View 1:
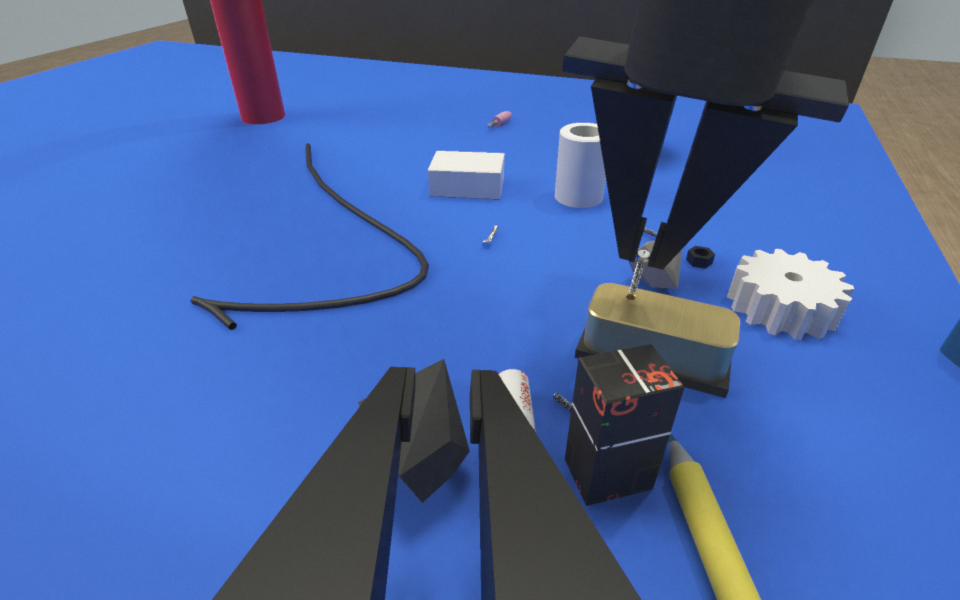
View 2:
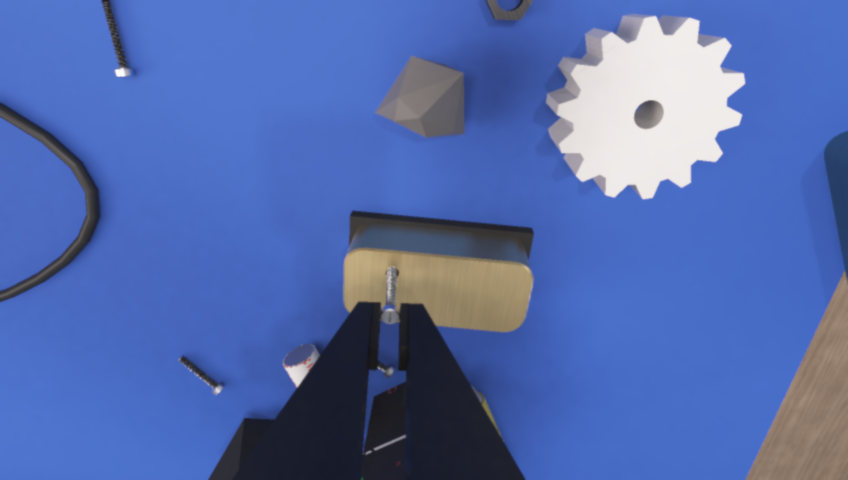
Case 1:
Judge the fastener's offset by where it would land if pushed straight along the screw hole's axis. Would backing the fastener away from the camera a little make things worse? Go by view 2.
No
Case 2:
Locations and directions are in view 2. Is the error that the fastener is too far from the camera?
No
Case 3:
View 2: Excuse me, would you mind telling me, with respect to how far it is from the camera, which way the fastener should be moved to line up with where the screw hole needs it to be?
Farther from the camera
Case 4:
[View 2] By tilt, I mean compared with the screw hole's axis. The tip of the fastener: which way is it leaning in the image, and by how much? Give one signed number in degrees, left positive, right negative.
6°
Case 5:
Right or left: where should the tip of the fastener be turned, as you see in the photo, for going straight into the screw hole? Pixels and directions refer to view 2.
right
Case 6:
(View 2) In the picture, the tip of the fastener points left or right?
left
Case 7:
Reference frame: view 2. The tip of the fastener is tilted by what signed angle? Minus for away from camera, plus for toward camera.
+7°
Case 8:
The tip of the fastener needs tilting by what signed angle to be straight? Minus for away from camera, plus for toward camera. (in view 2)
-7°
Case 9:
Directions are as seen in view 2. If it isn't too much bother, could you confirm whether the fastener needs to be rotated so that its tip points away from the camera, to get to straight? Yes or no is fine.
Yes
